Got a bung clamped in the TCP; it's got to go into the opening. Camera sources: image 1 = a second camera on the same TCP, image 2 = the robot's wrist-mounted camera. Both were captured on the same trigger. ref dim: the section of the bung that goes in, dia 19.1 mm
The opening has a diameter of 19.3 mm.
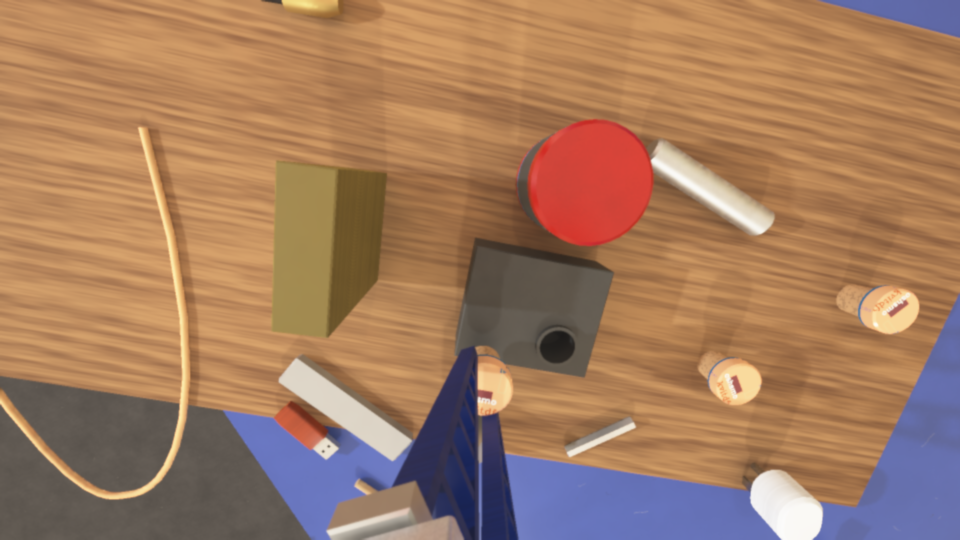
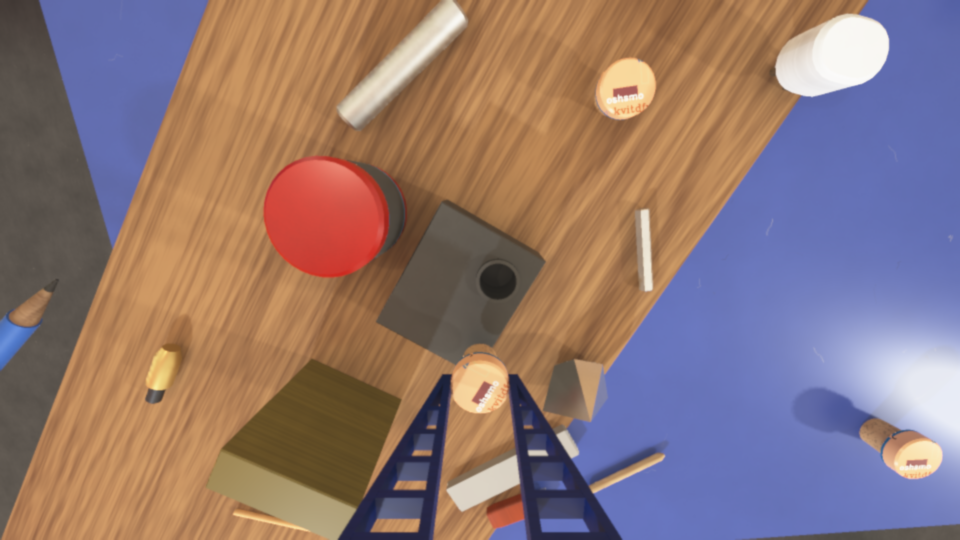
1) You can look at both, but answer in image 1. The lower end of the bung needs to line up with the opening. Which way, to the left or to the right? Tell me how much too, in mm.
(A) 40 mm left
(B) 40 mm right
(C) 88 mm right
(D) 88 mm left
B
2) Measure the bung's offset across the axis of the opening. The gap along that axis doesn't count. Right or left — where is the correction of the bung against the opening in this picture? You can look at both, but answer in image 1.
Right
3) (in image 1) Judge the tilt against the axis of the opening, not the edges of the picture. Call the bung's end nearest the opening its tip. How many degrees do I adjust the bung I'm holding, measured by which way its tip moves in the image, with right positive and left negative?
-2°
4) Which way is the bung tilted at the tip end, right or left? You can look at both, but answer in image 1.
Right
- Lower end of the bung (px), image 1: [483, 361]
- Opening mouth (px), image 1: [557, 347]
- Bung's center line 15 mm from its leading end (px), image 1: [483, 376]
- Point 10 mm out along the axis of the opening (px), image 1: [561, 355]
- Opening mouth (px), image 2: [497, 281]
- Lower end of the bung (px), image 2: [480, 359]
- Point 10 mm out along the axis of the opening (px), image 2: [498, 286]
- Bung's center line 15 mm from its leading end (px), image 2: [480, 373]
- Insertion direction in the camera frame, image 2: [0.01, -0.21, 0.98]
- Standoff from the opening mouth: 8 mm
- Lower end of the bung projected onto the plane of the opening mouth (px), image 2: [480, 353]
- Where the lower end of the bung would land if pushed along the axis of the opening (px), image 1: [482, 355]
